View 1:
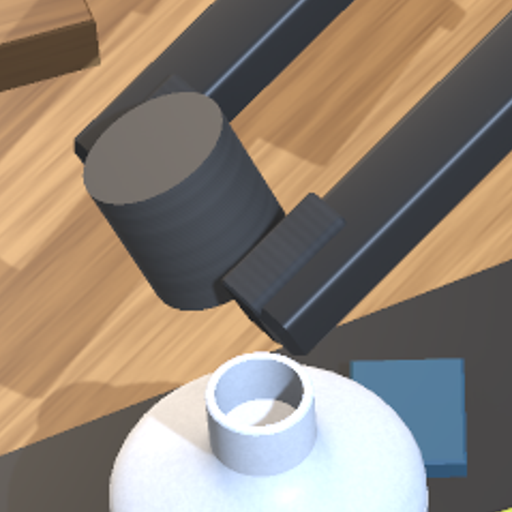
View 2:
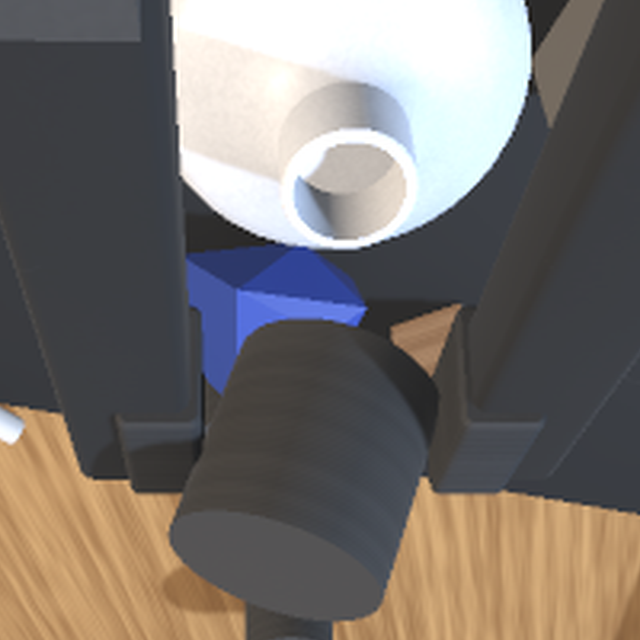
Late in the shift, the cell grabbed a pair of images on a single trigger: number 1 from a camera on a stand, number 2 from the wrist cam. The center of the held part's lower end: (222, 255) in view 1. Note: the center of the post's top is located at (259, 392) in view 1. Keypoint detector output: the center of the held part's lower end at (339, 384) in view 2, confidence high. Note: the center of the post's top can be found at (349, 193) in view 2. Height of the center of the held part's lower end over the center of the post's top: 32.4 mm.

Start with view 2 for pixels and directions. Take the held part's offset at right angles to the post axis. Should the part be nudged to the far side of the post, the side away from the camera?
No
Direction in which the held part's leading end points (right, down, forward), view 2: [0.32, -0.88, 0.36]
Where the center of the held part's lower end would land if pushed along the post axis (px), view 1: (235, 389)
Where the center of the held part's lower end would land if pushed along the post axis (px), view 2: (324, 210)
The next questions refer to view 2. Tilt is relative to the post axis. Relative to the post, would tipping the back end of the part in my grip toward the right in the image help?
Yes
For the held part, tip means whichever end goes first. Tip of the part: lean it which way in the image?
Left
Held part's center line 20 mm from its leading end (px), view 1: (164, 167)
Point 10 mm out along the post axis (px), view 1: (255, 352)
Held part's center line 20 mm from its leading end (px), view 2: (286, 535)
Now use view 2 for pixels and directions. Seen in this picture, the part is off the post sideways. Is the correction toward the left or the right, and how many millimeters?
Toward the right, 3.4 mm
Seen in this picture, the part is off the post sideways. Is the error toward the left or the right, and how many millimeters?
Toward the left, 3.4 mm
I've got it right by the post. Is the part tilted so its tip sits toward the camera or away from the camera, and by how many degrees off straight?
Tip toward the camera, 11°
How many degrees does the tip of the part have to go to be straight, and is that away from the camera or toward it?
11°, away from the camera
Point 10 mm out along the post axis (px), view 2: (354, 242)
